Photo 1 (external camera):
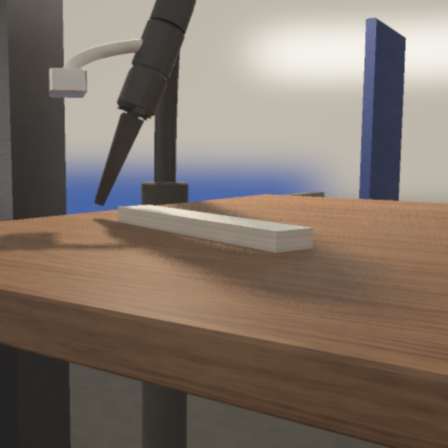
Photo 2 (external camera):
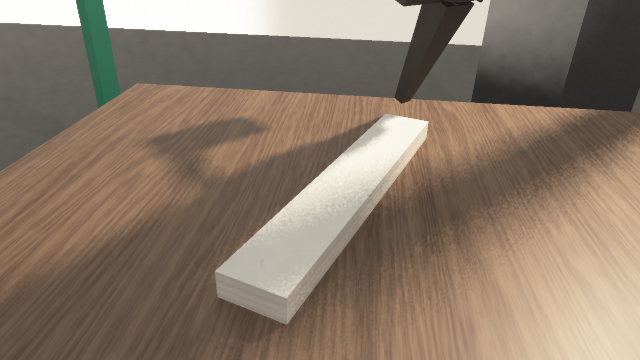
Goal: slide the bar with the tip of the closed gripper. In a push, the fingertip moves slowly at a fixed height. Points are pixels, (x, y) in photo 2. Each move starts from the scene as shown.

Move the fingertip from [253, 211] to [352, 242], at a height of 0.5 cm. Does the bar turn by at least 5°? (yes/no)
yes

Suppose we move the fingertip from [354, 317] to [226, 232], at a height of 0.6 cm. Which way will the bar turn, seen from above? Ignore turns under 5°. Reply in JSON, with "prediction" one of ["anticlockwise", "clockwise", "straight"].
{"prediction": "clockwise"}
